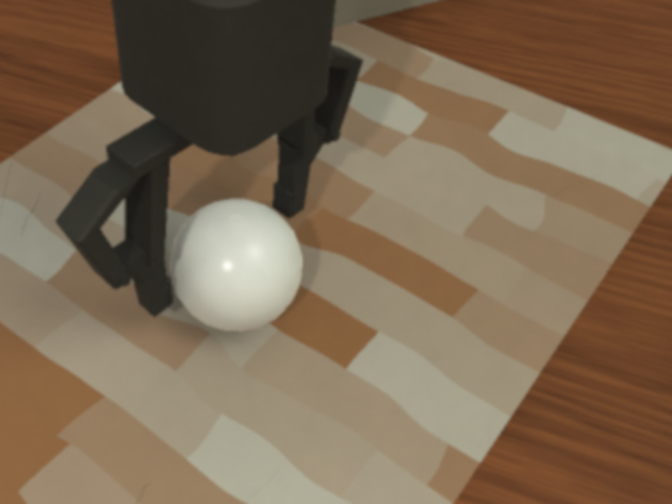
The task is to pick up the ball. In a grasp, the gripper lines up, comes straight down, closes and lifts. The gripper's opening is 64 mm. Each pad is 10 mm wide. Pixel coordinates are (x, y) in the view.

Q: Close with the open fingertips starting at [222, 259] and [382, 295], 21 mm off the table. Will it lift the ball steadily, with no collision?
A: No.
